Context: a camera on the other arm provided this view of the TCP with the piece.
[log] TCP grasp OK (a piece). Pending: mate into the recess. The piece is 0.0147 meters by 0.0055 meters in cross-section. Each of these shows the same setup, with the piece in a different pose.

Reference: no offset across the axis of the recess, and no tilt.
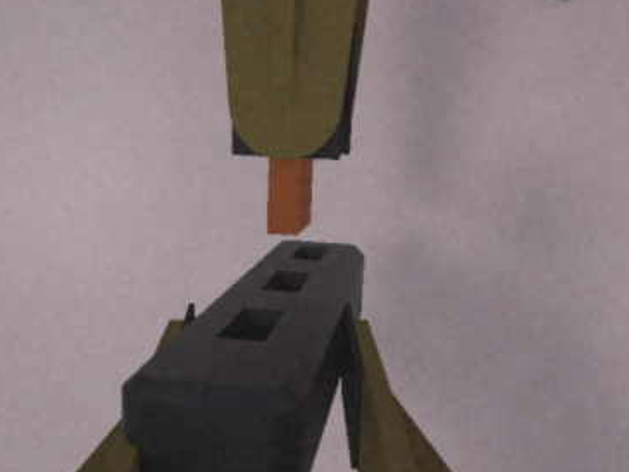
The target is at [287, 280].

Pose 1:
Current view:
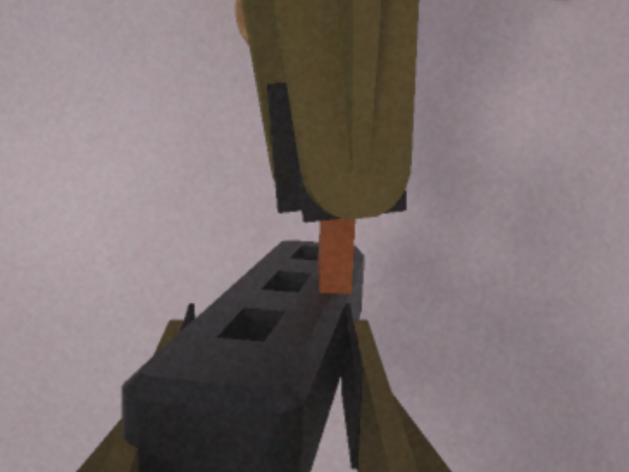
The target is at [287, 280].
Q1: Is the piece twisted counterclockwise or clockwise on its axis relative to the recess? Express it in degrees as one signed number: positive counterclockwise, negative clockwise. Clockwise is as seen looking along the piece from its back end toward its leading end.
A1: 10

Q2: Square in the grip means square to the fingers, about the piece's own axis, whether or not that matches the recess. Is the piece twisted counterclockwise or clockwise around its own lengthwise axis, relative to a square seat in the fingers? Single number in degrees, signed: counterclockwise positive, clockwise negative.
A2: -16

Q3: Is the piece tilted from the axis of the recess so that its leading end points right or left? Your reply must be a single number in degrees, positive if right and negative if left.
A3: 0
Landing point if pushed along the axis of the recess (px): [333, 284]
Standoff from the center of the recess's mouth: 0 mm

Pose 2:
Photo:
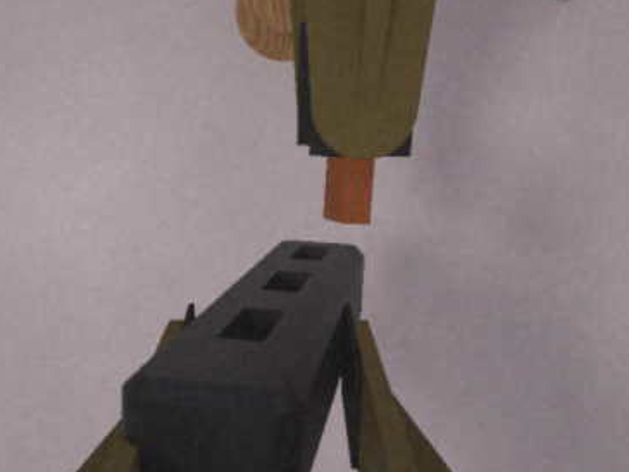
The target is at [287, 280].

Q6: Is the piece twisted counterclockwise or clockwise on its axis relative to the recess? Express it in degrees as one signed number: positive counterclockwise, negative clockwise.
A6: 21

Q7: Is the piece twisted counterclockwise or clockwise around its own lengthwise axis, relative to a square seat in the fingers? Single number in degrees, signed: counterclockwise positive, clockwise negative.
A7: 3

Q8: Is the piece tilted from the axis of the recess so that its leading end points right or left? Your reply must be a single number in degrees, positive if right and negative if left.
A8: -1
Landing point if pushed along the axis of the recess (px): [342, 274]
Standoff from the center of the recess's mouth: 10 mm

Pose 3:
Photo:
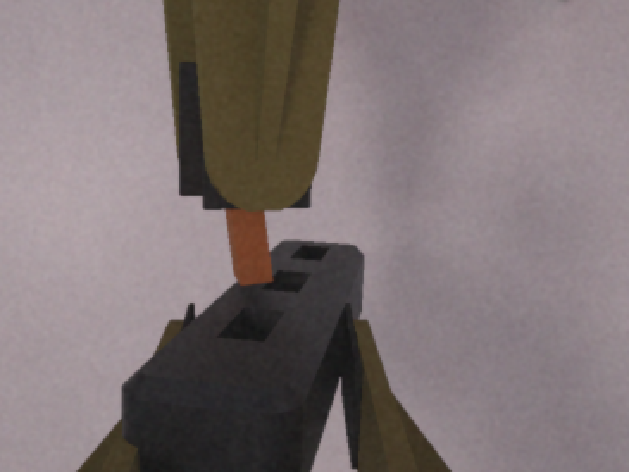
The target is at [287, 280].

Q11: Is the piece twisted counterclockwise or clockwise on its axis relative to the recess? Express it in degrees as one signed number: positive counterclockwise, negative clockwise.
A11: 20

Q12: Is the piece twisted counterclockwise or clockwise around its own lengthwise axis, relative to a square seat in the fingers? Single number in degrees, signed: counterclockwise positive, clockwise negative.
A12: -11

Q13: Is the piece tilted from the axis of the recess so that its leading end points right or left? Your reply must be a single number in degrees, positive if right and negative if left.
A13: 9
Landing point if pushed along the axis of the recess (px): [252, 288]
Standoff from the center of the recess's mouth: 2 mm

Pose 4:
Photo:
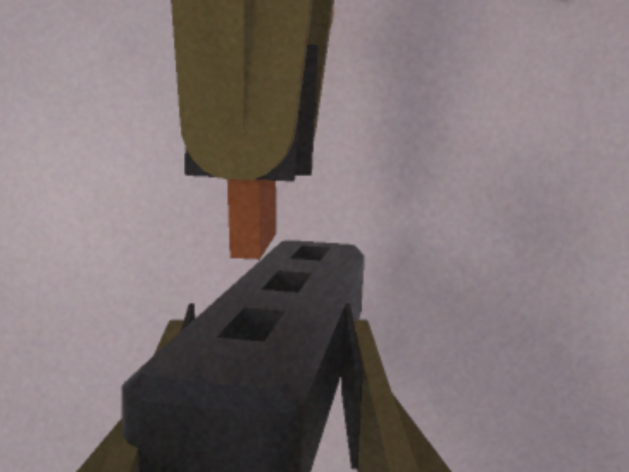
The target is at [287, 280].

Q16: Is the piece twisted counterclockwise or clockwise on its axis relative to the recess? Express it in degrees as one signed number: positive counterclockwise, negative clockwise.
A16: 0

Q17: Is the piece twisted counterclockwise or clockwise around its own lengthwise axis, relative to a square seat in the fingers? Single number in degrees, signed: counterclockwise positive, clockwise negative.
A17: 0

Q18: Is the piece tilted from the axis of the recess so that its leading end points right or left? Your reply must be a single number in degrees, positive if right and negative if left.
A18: 2
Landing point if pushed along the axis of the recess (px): [253, 278]
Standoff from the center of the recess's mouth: 6 mm

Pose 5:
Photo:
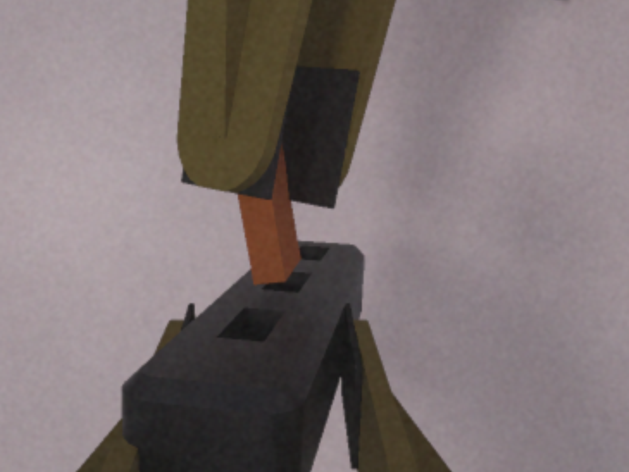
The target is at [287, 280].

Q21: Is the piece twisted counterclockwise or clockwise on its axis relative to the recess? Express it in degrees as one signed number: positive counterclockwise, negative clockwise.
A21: -1

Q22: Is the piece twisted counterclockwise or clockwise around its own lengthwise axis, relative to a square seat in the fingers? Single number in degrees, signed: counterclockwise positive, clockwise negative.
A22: 23

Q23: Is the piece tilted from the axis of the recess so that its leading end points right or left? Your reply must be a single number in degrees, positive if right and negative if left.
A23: 11
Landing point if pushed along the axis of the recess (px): [277, 289]
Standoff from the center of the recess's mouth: 3 mm

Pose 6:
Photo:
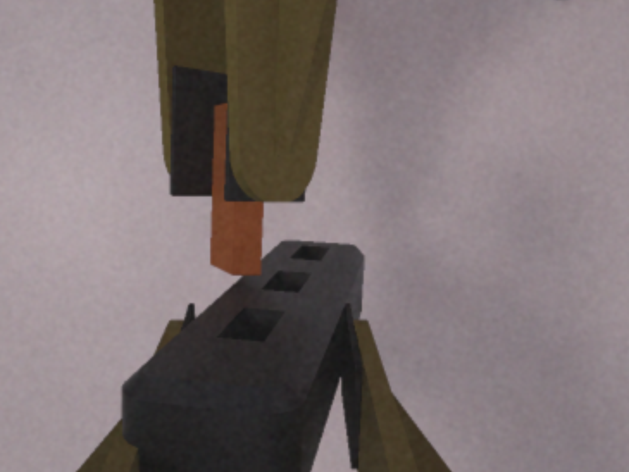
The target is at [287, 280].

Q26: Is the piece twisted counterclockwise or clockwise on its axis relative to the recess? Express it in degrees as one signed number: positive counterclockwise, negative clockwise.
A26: 32

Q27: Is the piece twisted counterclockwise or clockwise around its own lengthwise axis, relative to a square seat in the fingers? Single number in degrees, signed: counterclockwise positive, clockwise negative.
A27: -22

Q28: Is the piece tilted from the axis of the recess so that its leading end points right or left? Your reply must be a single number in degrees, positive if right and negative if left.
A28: -1
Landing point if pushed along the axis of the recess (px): [234, 276]
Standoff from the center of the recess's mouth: 1 mm

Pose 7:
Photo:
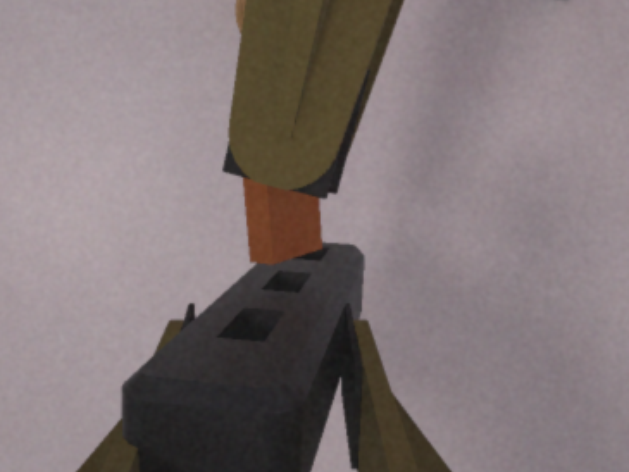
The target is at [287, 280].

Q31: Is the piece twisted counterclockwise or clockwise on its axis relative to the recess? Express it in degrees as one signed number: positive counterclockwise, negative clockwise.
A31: -28

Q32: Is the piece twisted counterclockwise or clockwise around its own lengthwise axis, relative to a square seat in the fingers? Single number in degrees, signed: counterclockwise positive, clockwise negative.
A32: -29

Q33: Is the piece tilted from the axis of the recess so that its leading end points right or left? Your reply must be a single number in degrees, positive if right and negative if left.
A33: 6
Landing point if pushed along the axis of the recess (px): [286, 280]
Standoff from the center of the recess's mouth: 5 mm
